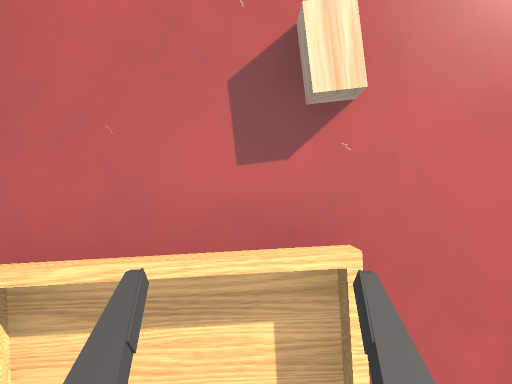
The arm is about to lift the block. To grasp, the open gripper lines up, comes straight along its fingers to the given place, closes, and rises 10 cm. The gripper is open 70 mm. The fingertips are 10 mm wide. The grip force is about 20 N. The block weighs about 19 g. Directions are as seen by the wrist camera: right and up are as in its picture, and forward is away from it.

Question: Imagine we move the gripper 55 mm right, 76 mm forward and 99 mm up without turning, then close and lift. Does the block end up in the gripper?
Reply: Yes
